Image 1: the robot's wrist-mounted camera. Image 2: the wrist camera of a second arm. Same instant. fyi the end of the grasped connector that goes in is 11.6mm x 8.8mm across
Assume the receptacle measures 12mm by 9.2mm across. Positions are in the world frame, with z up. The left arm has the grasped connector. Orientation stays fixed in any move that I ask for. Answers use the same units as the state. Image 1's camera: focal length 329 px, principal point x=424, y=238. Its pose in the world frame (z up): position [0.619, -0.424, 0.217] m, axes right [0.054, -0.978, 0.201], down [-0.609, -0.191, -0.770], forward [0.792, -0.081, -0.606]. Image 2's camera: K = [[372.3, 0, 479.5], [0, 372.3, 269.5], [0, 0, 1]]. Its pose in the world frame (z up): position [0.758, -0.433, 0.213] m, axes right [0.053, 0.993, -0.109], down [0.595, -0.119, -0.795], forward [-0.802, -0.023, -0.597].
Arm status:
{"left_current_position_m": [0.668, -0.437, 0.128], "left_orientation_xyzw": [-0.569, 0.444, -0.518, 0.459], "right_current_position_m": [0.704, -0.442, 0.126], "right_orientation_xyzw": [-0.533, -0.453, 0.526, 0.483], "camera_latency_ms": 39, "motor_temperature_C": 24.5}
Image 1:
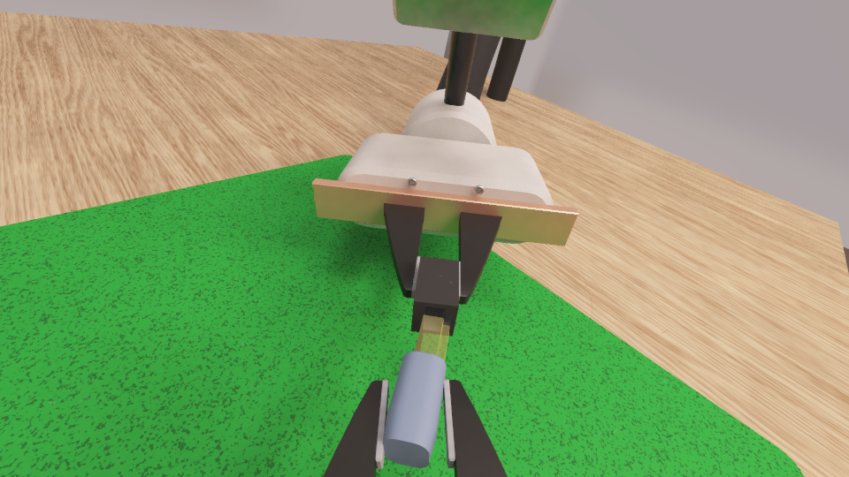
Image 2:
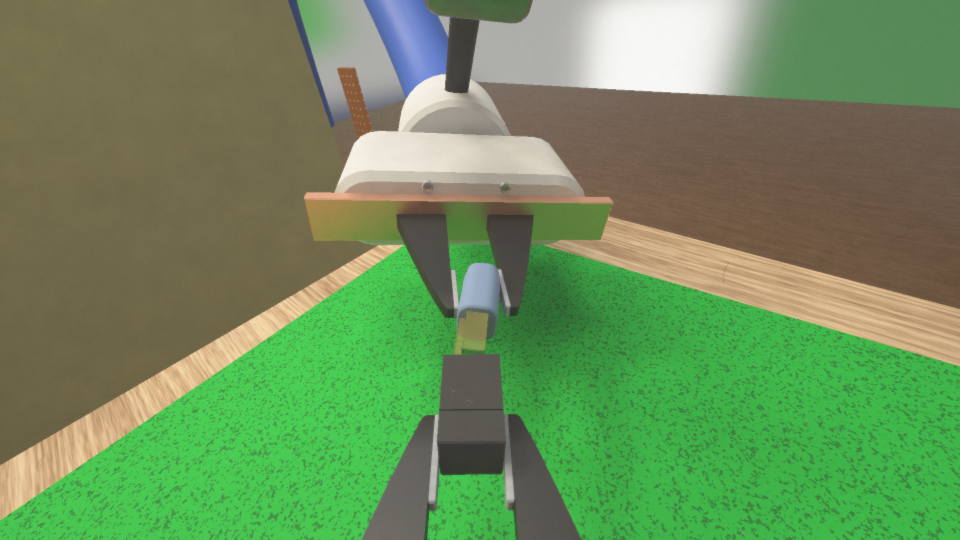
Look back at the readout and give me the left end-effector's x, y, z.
[0.668, -0.437, 0.128]

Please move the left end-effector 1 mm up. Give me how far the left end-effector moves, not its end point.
[0.000, 0.000, 0.001]
